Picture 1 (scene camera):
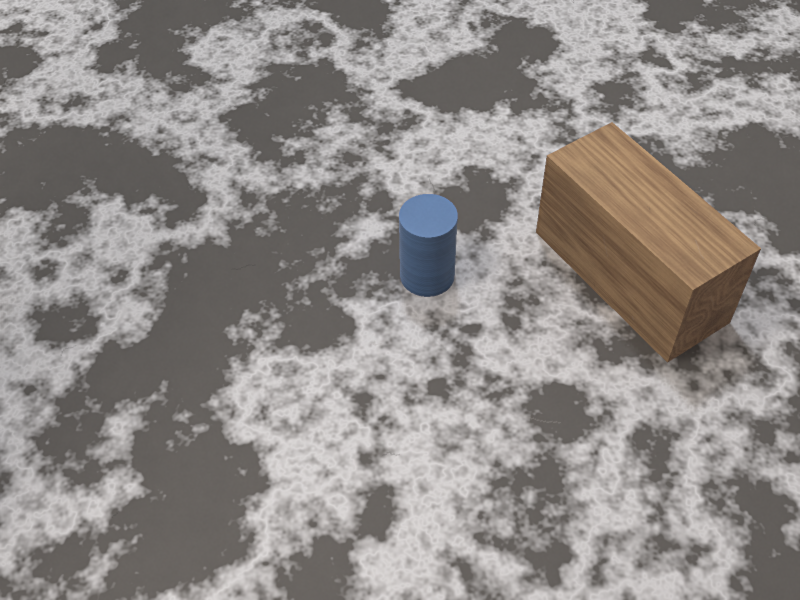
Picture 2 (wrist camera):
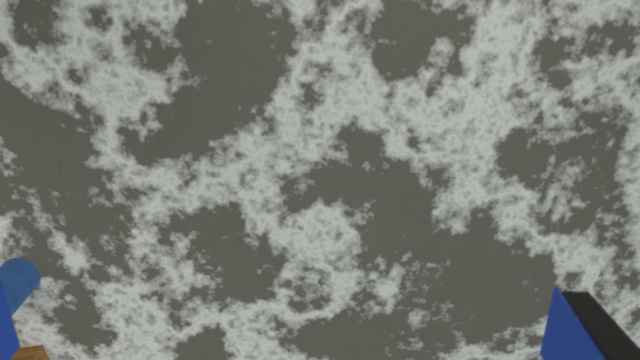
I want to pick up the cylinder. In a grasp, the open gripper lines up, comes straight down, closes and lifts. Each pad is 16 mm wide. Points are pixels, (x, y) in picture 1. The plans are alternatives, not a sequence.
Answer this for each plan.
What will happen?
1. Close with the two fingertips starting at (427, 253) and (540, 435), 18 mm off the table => A finger hits the cylinder on the way in.
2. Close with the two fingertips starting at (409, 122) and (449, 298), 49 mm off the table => The fingers miss it, and close on air.
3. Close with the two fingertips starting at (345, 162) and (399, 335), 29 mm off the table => The fingers miss it, and close on air.
